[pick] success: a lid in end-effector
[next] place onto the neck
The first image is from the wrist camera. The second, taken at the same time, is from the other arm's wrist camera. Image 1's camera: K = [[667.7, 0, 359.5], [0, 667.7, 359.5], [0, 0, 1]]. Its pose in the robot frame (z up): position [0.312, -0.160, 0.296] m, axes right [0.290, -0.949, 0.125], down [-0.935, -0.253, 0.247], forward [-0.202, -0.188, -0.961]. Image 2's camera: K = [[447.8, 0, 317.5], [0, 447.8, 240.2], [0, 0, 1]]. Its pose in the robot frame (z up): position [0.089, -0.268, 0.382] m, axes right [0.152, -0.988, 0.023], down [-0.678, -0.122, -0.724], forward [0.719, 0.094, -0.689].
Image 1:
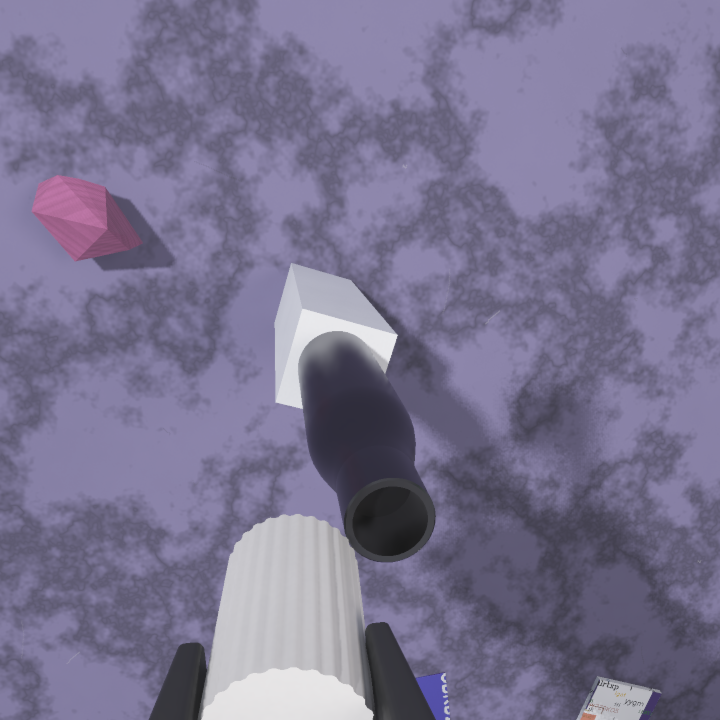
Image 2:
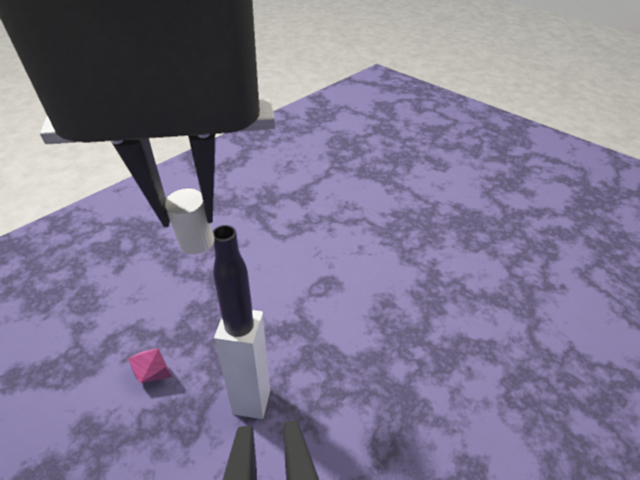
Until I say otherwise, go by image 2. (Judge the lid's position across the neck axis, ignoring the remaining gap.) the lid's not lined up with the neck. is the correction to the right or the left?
to the right
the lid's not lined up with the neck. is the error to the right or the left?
to the left
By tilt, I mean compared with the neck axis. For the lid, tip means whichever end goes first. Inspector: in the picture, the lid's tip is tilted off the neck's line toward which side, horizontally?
Right
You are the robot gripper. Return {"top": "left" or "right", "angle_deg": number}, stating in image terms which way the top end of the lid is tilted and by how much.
{"top": "left", "angle_deg": 3}
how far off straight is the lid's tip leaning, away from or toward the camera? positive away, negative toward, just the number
+2°
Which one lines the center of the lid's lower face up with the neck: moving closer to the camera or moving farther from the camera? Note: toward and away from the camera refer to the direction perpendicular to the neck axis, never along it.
farther
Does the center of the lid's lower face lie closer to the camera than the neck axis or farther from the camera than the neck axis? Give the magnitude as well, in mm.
4.4 mm closer
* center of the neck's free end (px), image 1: (390, 521)
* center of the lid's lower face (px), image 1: (293, 571)
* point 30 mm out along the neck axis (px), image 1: (437, 655)
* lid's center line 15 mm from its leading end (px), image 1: (290, 641)
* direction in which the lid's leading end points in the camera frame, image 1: [-0.07, -0.29, 0.95]
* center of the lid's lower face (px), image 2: (196, 241)
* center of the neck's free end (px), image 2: (223, 232)
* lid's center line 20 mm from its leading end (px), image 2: (188, 215)
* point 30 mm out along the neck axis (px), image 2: (217, 191)
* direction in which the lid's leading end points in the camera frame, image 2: [0.02, 0.69, 0.73]
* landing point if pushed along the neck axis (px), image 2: (197, 242)
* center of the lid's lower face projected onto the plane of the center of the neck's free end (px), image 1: (292, 568)
